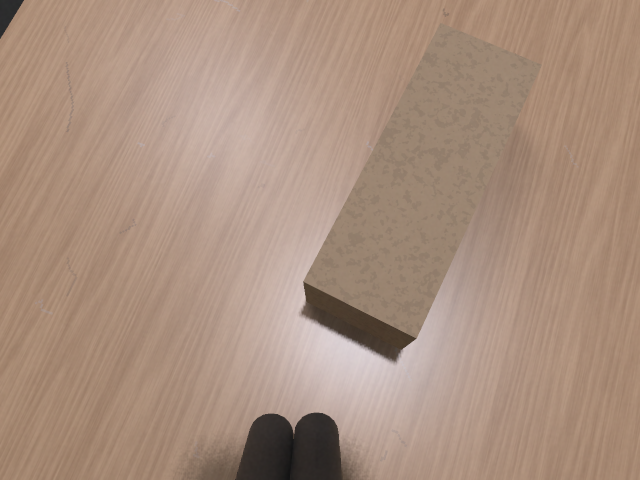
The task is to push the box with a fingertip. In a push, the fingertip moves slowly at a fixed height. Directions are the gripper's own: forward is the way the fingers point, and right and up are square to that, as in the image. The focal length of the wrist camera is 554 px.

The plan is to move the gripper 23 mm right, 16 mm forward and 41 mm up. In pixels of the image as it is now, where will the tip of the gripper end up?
(364, 301)

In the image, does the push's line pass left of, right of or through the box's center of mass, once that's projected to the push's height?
Through it

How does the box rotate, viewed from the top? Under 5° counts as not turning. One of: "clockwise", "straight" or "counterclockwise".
straight

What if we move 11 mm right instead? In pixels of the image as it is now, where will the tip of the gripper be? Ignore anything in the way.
(330, 447)
